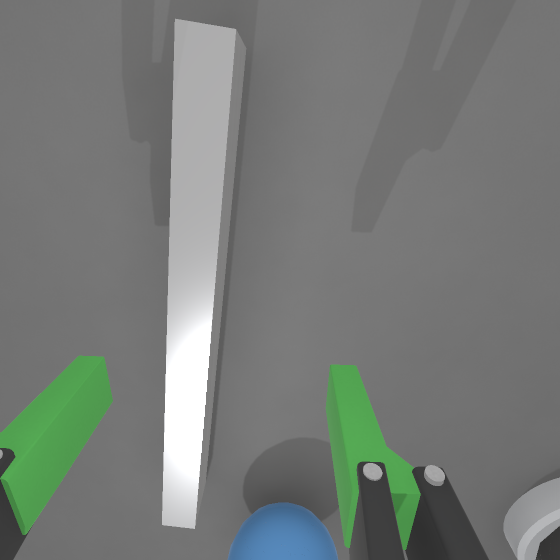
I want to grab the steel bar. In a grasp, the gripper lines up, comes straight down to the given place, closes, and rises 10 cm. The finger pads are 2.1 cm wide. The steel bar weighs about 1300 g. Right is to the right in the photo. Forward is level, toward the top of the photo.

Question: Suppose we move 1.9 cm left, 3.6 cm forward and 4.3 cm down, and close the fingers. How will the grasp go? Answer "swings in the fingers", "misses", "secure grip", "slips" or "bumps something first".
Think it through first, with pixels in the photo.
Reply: Open fingertips: (96, 254) and (280, 260)
Their height above the table: 1.9 cm
Way in: clear.
The fingers overlap it by 1.2 cm from their tips.
Width at the pads: 2.2 cm
Once gripped, the pads press on it about 5° from head-on.
Weight: about 1300 g
Center of mass: (195, 333), 4.2 cm horizontally from the middle of where it's gripped
That's more twist than the pads can resist.
Answer: swings in the fingers

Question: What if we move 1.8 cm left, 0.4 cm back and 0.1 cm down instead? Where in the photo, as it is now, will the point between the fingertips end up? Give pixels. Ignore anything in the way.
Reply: (172, 389)

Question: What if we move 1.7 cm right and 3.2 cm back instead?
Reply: (264, 446)

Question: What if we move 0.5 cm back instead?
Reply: (218, 393)

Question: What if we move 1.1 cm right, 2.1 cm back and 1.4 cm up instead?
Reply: (245, 455)

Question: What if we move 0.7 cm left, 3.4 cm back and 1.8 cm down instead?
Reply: (215, 418)

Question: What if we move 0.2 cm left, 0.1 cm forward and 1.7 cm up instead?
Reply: (203, 414)
